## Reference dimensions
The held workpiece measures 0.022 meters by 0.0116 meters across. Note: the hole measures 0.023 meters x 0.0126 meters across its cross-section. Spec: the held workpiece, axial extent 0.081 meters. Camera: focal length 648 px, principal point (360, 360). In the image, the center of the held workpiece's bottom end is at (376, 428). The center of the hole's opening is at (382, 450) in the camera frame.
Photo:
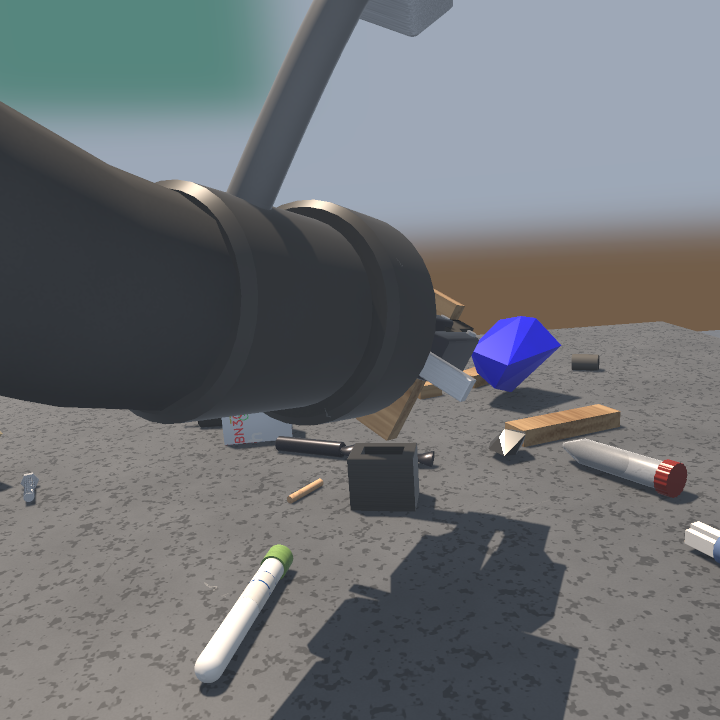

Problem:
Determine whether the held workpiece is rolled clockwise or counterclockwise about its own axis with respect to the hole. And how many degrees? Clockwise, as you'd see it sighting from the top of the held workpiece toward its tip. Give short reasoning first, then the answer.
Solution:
Across its tip, its midline runs from (361, 417) to (391, 439)
Matched to the hole, that would run from (358, 419) to (394, 437)
So it's rolled about 23° clockwise
Answer: 23 deg clockwise
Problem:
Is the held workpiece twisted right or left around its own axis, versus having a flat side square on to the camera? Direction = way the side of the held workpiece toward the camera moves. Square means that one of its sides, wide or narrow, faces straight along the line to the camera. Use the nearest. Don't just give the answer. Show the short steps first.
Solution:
Across its tip, its midline runs from (361, 417) to (391, 439)
Square to the camera, that would run from (358, 419) to (394, 437)
So it's rolled about 23° left
Answer: Left
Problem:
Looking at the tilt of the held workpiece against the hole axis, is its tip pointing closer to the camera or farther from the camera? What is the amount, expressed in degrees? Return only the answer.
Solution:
5 deg farther
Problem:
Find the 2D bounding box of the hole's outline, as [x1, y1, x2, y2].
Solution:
[360, 446, 404, 454]
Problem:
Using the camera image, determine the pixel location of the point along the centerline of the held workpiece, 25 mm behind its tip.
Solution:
(395, 389)
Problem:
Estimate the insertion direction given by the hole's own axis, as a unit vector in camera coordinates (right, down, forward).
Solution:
[0.06, 0.98, 0.21]
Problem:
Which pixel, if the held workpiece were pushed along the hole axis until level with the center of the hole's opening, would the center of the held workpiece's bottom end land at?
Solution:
(377, 451)
